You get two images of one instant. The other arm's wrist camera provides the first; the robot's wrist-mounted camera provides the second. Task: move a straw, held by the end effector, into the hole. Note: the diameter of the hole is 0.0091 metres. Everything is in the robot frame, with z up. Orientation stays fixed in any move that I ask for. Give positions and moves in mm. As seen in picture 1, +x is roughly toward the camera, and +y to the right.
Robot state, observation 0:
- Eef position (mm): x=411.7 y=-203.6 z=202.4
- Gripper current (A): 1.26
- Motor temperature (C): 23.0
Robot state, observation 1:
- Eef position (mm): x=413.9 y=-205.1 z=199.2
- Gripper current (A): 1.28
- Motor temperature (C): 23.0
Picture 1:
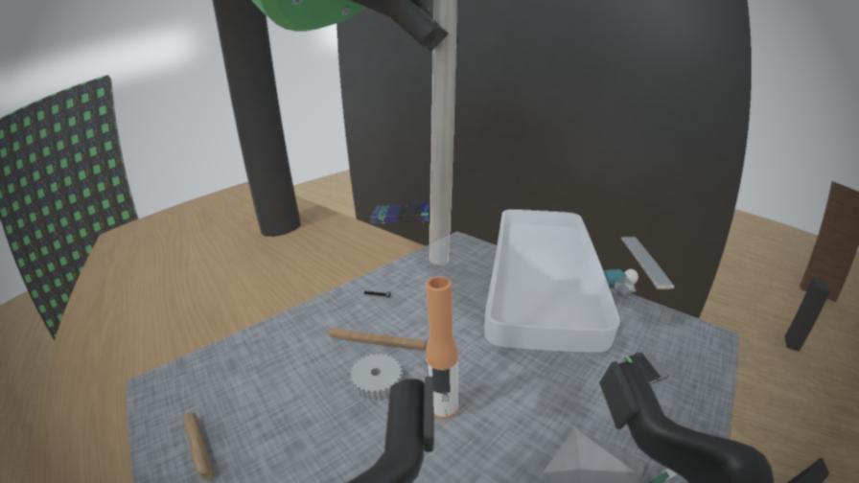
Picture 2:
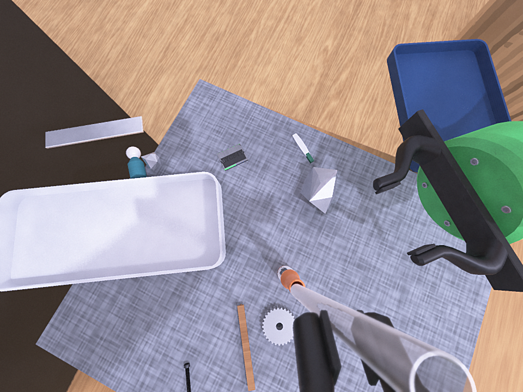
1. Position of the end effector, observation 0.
x=411.7 y=-203.6 z=202.4
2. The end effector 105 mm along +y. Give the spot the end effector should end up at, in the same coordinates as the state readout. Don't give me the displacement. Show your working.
Now at x=413.9 y=-205.1 z=199.2
Move by x=0.0 y=105.0 z=0.0
x: 413.9 + 0.0 = 413.9
y: -205.1 + 105.0 = -100.1
z: 199.2 + 0.0 = 199.2
So: x=413.9 y=-100.1 z=199.2
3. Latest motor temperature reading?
23.0 C
